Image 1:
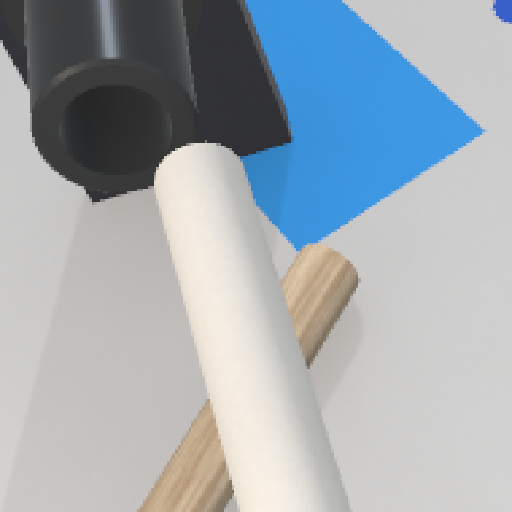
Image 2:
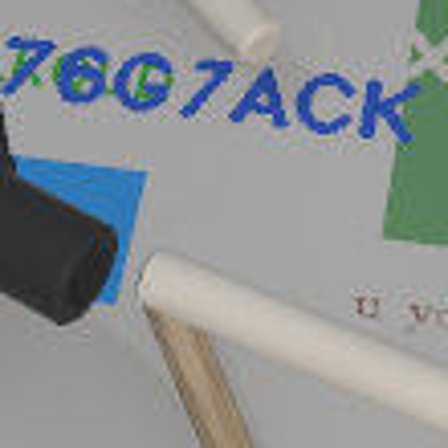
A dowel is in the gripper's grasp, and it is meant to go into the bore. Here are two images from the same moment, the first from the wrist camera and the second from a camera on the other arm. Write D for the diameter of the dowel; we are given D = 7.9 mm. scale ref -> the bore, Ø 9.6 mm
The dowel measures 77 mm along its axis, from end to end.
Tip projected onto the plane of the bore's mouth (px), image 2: (116, 256)
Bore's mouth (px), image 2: (87, 276)
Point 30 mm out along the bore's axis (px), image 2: (291, 388)

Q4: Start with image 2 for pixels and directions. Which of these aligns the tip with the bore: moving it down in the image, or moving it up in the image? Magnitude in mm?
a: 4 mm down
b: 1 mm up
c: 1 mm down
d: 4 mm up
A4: a

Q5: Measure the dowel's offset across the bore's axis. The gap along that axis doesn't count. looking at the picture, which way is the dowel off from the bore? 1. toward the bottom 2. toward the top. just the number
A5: 2
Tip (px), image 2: (147, 272)
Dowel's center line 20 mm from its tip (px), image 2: (289, 333)
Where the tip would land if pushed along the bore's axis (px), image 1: (192, 136)

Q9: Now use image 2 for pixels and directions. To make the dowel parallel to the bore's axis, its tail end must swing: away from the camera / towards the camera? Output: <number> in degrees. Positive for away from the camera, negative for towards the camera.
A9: -3
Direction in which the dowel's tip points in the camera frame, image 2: [-0.87, -0.36, 0.34]

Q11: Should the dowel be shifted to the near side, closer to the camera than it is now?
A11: Yes

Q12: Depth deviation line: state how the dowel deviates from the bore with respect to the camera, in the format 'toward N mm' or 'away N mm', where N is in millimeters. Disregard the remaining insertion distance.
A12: away 5 mm
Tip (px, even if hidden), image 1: (198, 174)
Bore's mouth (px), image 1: (116, 131)
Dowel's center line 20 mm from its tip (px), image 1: (246, 341)
